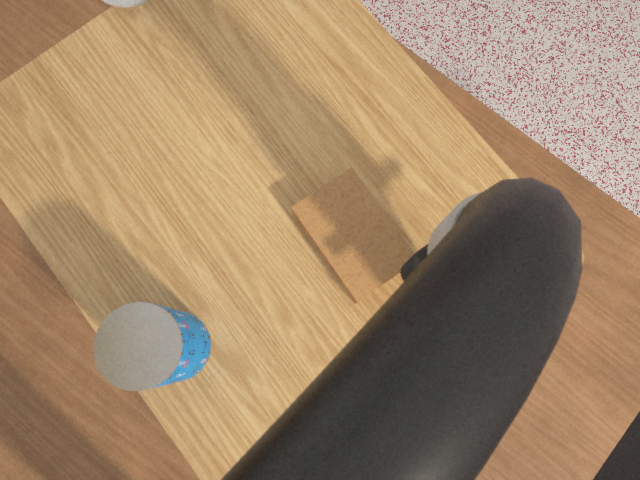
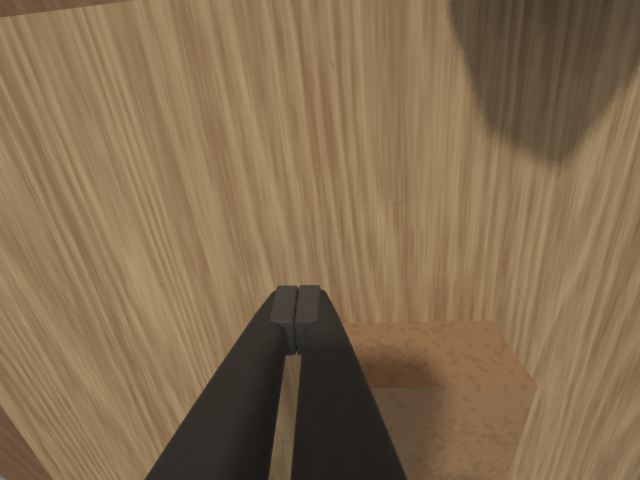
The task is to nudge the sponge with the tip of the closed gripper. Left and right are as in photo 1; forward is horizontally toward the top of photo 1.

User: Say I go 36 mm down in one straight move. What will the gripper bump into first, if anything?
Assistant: The table
